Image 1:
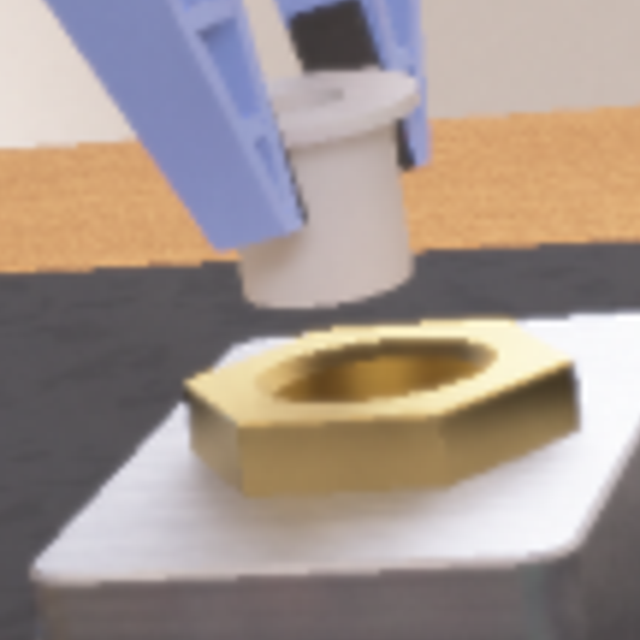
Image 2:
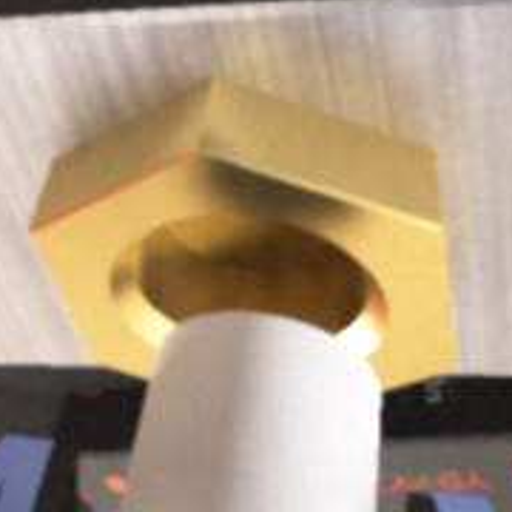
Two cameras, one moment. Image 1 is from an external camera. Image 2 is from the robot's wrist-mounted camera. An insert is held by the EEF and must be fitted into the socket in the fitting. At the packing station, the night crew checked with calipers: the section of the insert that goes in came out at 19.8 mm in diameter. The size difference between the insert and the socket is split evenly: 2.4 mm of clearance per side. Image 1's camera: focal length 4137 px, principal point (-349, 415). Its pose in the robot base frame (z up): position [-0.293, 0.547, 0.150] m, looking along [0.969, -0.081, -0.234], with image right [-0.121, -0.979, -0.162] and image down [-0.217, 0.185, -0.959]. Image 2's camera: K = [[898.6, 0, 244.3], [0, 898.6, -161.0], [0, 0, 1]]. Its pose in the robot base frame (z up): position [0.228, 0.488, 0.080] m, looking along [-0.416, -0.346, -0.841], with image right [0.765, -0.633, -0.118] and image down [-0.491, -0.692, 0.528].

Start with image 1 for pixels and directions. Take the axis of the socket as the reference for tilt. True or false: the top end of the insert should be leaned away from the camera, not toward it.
True
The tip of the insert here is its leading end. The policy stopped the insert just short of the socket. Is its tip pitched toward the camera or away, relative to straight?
Its tip is pitched away from the camera.
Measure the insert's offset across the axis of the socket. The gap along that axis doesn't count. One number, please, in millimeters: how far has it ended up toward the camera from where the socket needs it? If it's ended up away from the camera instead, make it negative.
-5.2 mm
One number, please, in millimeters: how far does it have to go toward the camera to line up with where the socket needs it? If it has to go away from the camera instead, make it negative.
+5.2 mm
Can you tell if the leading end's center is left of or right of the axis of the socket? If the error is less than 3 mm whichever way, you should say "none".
Left
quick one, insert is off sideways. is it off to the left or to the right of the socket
to the left
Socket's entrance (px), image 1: (375, 369)
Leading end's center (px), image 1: (328, 281)
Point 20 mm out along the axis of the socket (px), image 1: (354, 203)
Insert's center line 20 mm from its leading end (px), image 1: (304, 117)
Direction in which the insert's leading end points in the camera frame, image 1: [0.19, 0.94, 0.27]
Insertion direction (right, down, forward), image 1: [0.16, 0.96, 0.23]
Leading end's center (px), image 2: (266, 377)
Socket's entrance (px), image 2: (246, 303)
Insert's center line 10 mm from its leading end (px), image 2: (248, 506)
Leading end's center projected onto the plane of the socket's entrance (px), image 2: (276, 272)
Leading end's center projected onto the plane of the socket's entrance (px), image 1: (339, 363)
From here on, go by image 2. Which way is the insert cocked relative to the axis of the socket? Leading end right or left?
Right
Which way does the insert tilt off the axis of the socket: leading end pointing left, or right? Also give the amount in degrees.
Right, 2.8°
